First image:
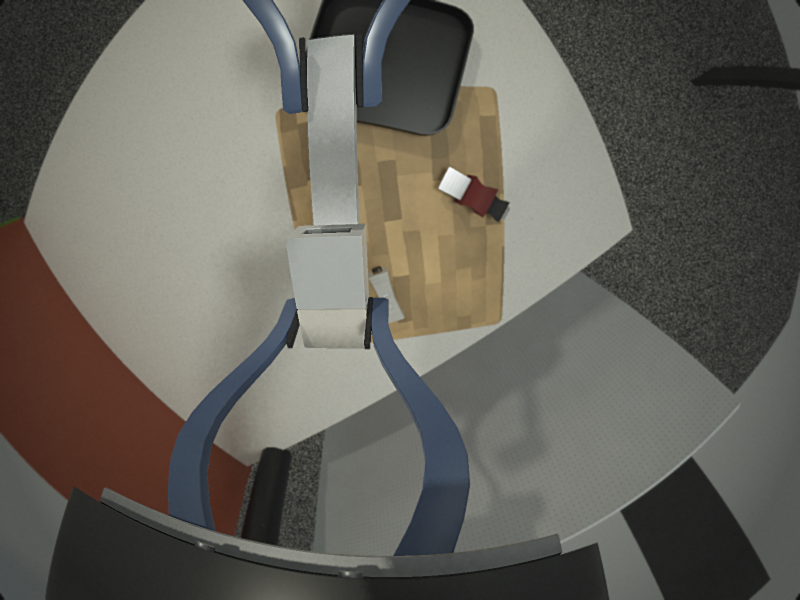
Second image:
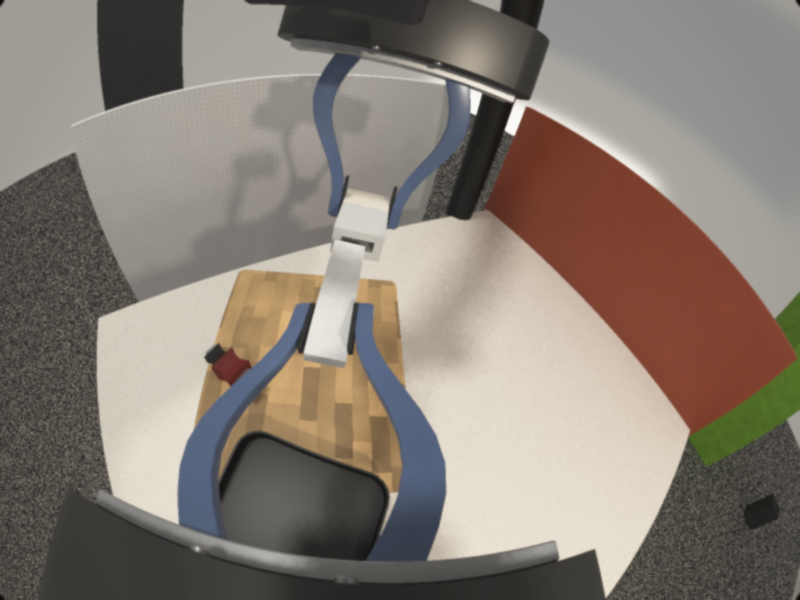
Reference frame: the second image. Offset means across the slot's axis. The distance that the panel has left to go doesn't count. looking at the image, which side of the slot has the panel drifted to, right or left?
left
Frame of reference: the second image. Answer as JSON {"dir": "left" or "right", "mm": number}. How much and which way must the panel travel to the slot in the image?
{"dir": "right", "mm": 4.0}
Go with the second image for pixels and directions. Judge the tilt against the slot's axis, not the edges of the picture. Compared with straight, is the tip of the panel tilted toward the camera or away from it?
The tip is tilted 2° toward the camera.
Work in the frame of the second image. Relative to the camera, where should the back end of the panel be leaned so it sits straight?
Toward the camera
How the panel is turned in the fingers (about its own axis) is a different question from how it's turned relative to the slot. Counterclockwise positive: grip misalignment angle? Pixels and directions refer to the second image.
-16°
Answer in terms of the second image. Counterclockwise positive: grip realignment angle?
+16°
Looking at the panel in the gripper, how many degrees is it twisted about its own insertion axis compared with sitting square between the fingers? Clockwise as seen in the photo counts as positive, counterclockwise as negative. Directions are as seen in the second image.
16°
